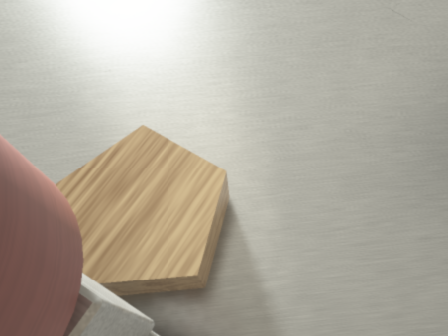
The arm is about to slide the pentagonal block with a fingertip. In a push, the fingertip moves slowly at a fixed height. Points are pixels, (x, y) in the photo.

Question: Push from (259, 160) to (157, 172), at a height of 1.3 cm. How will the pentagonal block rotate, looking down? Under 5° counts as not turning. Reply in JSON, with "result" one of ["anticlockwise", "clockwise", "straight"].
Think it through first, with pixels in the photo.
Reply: In the photo, it goes mostly left.
The center of mass is at (149, 215). Projected to the push's height, it's at (151, 219).
The push's line passes above the center of mass.
Pushing left, above the center of mass, turns it counterclockwise.
Answer: {"result": "anticlockwise"}
